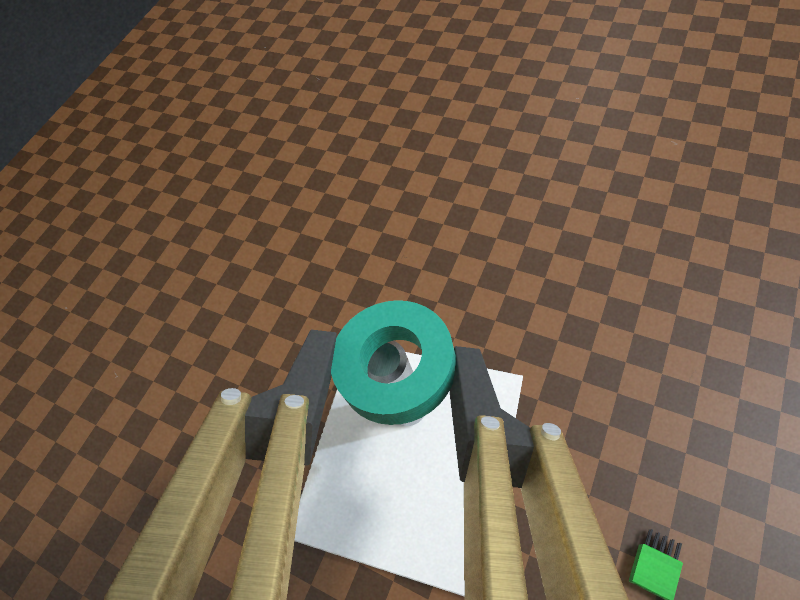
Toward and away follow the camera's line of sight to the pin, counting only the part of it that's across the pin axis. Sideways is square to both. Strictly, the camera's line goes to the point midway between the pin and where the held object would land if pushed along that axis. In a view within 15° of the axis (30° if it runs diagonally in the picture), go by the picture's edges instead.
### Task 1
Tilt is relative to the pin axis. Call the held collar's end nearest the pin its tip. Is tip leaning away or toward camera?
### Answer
toward
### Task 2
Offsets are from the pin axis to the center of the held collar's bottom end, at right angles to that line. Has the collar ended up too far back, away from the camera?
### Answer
No
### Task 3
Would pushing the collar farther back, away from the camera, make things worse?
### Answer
No
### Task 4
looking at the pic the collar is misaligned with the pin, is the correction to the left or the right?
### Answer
to the left
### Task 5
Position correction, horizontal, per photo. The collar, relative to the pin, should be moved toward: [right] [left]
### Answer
Left
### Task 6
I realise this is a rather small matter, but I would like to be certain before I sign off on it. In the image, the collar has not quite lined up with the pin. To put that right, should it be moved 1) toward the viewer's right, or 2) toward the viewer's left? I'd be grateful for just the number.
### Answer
2
